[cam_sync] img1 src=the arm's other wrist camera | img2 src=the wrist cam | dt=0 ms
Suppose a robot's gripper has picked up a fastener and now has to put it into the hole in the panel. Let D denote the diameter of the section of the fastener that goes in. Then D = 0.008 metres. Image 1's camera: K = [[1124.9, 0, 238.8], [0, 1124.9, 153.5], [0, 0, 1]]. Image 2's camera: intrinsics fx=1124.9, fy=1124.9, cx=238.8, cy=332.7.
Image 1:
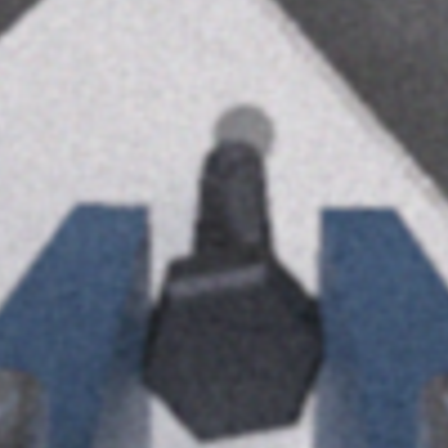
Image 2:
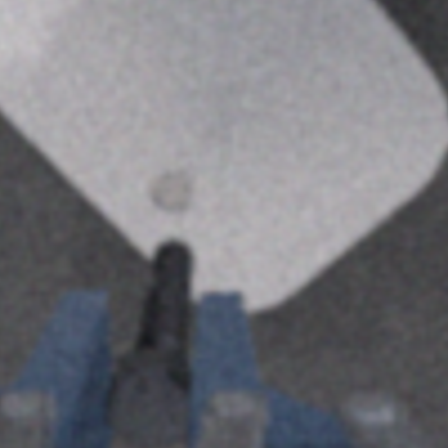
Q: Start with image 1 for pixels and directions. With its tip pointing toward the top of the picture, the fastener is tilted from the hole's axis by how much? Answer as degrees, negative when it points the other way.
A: -1.3
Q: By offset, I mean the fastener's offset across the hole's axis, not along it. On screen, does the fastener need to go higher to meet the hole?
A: No
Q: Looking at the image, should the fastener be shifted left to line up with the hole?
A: No
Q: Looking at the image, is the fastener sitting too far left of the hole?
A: Yes
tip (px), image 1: (233, 170)
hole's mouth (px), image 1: (244, 136)
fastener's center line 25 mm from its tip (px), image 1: (233, 233)
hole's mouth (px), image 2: (173, 191)
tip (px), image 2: (173, 257)
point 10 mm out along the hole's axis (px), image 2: (171, 207)
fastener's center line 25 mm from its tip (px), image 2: (165, 317)
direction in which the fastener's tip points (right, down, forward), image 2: [0.00, -0.44, 0.90]
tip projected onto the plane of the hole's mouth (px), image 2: (181, 205)
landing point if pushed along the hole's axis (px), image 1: (234, 115)
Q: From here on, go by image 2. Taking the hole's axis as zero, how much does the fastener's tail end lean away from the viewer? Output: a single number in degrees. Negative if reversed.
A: 1.3
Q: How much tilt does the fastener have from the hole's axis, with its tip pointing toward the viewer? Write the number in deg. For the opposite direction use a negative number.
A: 1.3
